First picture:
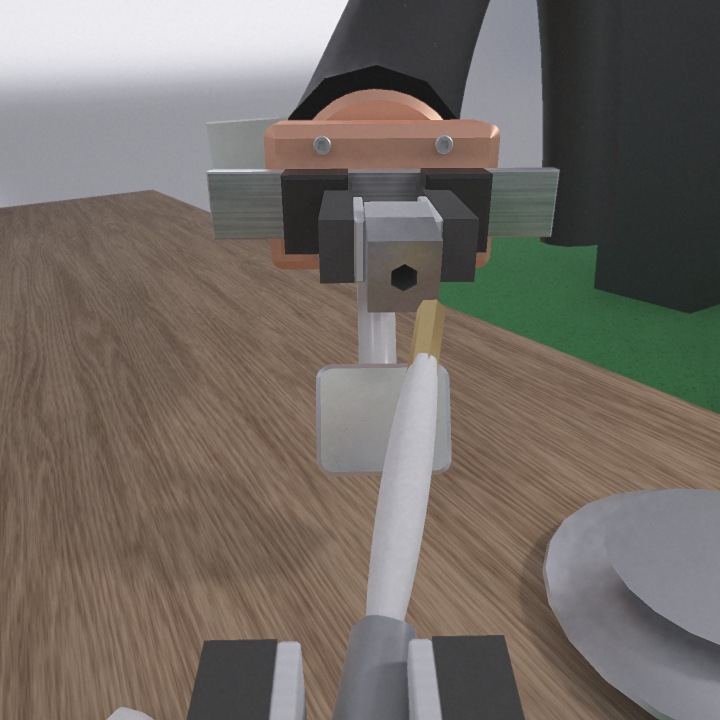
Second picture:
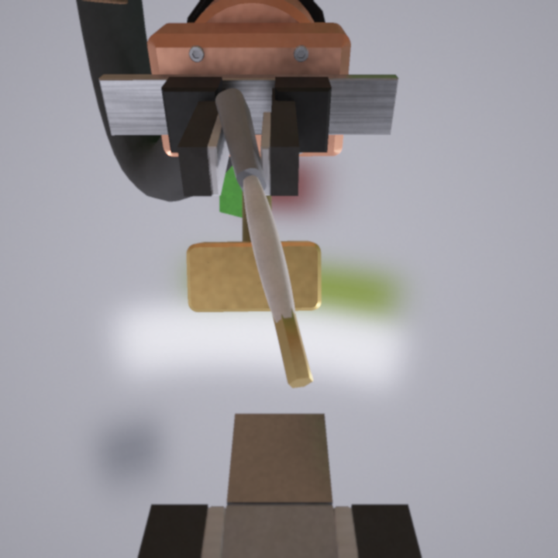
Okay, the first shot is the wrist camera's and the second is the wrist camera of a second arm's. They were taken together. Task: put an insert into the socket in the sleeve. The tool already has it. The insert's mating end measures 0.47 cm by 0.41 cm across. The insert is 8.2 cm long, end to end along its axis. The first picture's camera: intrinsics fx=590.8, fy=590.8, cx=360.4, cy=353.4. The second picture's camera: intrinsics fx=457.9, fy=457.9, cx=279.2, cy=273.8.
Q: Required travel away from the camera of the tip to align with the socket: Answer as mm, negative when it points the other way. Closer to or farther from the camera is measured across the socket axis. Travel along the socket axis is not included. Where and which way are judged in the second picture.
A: 0.7
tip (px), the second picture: [300, 383]
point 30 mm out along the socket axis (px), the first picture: [422, 366]
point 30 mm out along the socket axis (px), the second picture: [279, 313]
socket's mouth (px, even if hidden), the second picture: [279, 441]
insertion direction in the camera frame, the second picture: [0.00, 0.60, -0.80]
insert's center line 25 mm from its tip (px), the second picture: [273, 269]

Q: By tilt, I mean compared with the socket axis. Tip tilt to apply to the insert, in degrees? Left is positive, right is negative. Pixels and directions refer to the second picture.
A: +11°
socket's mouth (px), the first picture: [404, 277]

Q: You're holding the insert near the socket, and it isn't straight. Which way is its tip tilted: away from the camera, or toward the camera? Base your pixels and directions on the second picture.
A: away

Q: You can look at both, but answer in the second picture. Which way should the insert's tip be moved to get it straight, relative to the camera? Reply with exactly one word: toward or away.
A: toward

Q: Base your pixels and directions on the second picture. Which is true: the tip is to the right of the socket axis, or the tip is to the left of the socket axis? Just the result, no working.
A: right

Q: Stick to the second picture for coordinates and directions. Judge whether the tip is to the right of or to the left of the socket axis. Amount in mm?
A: 3.7 mm right
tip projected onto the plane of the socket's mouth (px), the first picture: [424, 281]
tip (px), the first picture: [431, 308]
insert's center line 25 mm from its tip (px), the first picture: [412, 432]
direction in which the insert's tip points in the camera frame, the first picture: [0.18, -0.74, 0.65]
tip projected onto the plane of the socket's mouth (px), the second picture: [303, 438]

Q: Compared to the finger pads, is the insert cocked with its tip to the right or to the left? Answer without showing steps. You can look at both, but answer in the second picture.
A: right

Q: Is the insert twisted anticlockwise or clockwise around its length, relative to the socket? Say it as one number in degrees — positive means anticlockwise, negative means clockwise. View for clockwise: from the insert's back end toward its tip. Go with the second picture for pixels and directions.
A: -20

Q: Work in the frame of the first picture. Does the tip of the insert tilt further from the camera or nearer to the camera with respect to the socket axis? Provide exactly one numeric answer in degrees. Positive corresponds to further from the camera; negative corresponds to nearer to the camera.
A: -14

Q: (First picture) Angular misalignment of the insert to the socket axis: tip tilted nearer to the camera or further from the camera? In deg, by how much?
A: 14 degrees nearer

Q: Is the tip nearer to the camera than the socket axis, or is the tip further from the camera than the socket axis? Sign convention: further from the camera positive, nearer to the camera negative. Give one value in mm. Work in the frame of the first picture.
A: 1.7
